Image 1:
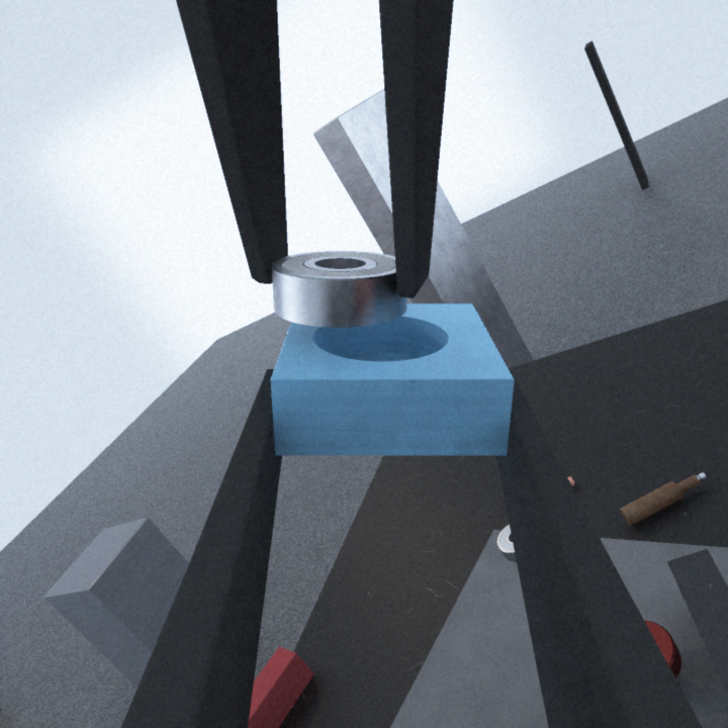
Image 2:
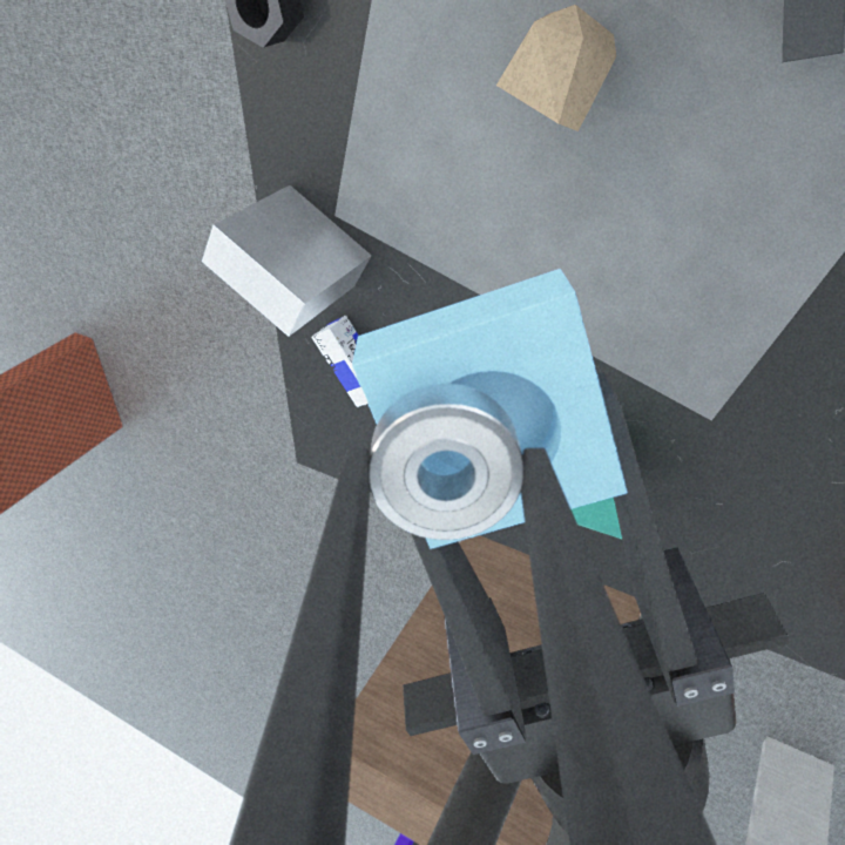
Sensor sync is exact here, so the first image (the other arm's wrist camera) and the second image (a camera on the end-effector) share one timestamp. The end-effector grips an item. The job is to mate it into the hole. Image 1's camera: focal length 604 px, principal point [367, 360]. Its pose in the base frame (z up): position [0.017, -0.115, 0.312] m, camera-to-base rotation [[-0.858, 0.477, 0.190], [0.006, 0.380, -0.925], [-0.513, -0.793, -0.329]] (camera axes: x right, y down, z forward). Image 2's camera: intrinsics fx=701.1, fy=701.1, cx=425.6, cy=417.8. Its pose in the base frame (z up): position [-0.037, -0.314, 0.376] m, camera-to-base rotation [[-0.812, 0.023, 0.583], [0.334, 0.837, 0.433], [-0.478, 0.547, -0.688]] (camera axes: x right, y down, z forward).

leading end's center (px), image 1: [340, 307]
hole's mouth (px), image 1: [380, 335]
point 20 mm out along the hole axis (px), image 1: [381, 247]
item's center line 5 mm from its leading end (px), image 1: [340, 285]
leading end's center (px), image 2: [444, 451]
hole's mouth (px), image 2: [489, 437]
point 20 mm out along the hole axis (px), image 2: [498, 488]
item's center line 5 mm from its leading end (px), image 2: [445, 463]
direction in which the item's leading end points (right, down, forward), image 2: [-0.01, -0.44, 0.90]
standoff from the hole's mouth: 5.8 mm
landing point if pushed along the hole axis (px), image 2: [443, 437]
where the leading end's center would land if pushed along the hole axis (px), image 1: [341, 331]
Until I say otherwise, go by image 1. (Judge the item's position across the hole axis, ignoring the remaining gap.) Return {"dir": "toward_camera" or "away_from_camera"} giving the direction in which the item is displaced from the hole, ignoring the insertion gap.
{"dir": "away_from_camera"}
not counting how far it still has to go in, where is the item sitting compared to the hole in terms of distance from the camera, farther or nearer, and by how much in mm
farther, 3.1 mm
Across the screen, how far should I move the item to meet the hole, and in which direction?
9.0 mm to the right
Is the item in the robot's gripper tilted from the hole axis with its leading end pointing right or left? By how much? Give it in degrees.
0.5 degrees left
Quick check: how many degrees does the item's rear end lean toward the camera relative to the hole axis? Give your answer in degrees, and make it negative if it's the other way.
-1.2
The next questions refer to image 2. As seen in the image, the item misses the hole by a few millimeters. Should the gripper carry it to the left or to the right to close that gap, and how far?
To the right, 9.4 mm
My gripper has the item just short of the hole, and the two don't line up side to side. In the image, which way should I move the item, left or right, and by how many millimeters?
Right, 9.4 mm
